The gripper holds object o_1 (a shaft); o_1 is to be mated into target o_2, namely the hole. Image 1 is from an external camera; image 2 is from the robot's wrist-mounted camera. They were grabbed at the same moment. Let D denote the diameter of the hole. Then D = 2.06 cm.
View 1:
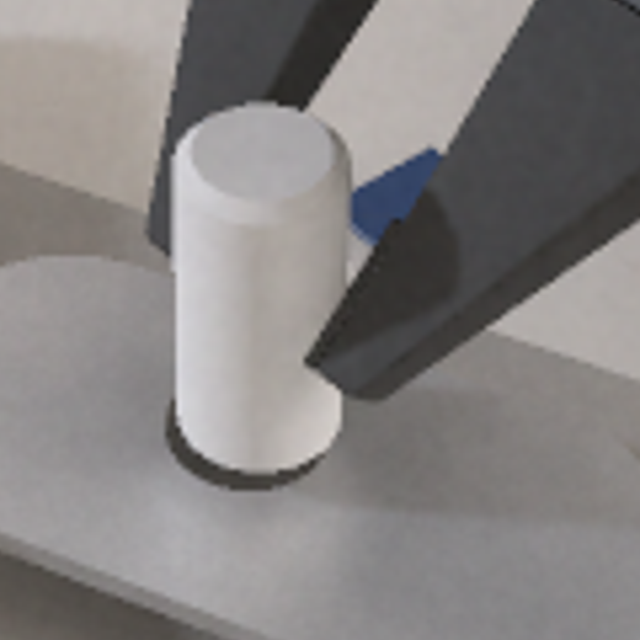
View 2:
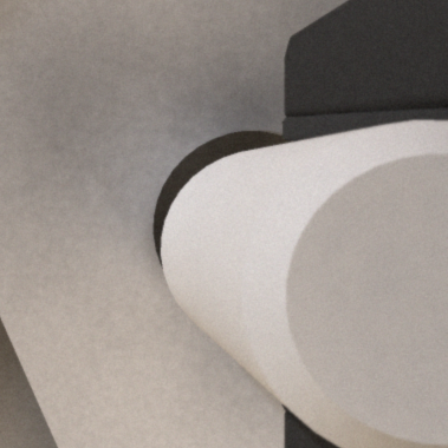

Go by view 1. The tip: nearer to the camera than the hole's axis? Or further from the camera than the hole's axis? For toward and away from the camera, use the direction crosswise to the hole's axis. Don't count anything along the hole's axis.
nearer
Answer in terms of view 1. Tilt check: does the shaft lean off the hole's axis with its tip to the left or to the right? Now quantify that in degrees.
right, 2 degrees
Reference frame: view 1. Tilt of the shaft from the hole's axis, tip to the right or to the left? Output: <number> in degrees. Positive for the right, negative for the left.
2
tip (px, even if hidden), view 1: (259,421)
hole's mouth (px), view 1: (247,427)
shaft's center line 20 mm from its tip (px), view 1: (260,307)
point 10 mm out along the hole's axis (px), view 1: (250,374)
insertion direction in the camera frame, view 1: [0.03, 0.69, 0.72]
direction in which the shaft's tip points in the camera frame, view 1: [0.05, 0.71, 0.70]
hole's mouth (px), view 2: (254,228)
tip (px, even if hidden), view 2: (261,248)
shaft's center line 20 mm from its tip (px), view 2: (315,264)
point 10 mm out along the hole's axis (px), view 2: (277,236)
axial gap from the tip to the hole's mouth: 2.7 mm
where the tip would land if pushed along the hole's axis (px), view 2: (255,246)
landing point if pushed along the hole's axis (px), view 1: (258,435)
